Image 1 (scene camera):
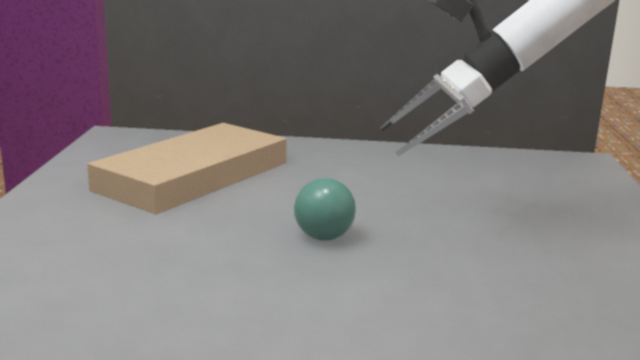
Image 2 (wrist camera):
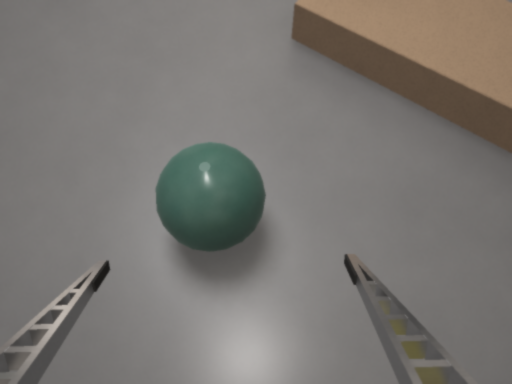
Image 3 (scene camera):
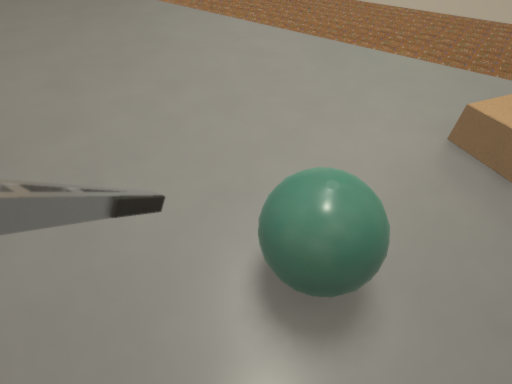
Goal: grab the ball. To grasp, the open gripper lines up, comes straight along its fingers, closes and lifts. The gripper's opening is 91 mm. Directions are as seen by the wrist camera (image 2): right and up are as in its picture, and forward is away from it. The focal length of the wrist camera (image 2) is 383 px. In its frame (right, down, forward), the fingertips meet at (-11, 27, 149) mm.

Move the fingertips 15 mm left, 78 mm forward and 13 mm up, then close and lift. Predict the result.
It slips out as the fingers close.

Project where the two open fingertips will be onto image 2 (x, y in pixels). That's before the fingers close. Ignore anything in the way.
(134, 218) and (288, 214)

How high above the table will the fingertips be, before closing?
49 mm
